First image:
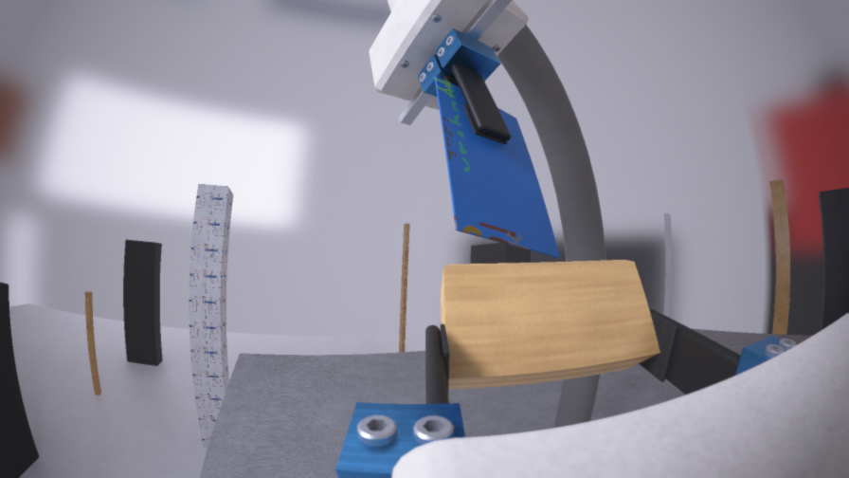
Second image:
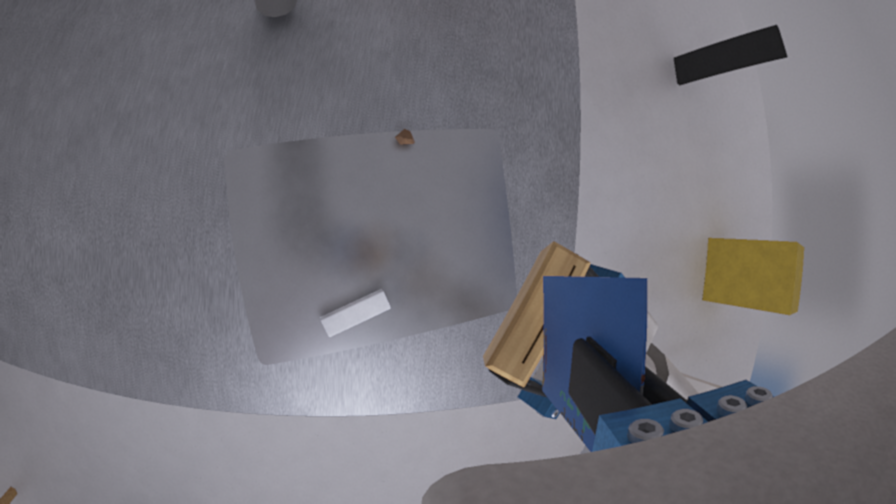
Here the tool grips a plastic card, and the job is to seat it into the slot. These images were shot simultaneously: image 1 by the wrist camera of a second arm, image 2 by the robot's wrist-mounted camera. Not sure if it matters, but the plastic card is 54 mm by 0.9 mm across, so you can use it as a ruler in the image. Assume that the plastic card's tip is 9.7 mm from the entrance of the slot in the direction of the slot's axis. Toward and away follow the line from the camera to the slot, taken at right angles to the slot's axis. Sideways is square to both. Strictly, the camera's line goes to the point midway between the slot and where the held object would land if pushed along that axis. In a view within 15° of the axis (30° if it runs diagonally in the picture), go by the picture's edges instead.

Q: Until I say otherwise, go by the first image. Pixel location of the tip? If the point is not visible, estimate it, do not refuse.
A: (515, 246)
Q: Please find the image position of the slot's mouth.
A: (547, 269)
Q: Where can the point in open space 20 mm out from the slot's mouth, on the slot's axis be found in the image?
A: (536, 223)
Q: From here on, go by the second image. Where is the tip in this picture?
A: (544, 334)
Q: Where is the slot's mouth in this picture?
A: (550, 314)
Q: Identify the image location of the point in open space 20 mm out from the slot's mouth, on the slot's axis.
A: (560, 315)
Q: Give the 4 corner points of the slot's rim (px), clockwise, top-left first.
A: (573, 266), (575, 267), (524, 362), (522, 361)
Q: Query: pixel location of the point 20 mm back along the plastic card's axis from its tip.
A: (557, 343)
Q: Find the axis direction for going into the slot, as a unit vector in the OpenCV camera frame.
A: [0.07, 0.15, 0.99]
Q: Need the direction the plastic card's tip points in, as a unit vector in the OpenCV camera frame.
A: [0.01, 0.06, 1.00]
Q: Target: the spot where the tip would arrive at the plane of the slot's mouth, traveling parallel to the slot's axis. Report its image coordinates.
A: (540, 333)
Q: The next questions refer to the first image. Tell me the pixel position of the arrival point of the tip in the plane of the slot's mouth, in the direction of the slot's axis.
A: (520, 269)
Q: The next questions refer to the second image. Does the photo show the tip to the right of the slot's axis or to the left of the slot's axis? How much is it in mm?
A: 5.0 mm left
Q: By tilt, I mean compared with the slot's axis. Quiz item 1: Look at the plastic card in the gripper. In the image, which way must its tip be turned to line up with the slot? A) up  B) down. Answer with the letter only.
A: B
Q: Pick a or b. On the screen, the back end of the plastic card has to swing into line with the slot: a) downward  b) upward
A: b
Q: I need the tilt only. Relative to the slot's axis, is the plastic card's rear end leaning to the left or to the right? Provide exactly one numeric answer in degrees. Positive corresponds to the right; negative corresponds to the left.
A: 3
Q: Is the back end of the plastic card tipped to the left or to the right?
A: right
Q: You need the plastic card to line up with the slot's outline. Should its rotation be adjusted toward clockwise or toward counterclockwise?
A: It should be adjusted toward clockwise.
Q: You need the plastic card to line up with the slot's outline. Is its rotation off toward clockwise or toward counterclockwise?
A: It's off toward counterclockwise.
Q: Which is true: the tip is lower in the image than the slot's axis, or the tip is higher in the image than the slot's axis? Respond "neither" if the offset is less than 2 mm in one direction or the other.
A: Lower
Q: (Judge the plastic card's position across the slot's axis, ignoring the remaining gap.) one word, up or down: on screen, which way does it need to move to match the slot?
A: up
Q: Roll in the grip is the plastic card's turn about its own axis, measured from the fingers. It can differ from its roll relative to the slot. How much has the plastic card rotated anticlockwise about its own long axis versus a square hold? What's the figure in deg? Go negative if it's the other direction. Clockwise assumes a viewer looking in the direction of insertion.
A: 0
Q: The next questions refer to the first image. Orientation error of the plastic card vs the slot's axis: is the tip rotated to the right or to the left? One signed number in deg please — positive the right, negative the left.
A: 1
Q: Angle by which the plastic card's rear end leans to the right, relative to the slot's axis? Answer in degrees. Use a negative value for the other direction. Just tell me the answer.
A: -1
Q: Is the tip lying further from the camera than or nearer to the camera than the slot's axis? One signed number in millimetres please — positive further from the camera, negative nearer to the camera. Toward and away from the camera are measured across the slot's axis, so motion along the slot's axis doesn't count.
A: -3.9
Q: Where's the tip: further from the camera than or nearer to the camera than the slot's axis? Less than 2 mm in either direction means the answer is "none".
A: Nearer
